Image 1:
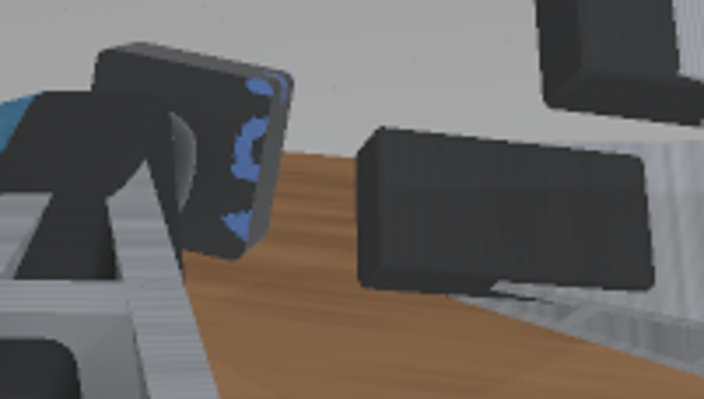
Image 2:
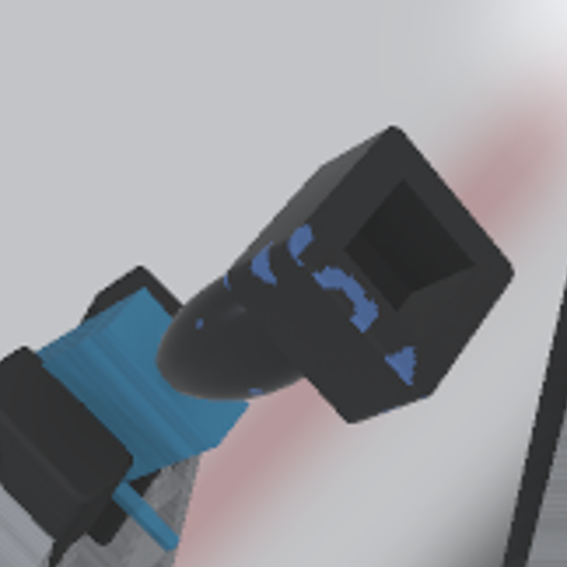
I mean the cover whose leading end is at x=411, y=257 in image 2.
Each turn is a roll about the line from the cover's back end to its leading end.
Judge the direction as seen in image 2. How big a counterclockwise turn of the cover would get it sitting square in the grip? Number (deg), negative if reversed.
-11
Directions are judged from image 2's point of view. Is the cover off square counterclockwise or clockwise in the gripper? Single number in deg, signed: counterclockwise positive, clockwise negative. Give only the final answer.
+11
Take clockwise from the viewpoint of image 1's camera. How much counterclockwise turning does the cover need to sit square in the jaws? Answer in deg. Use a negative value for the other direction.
+11
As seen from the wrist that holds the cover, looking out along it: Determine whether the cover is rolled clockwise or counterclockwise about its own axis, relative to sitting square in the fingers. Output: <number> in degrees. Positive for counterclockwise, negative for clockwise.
-11
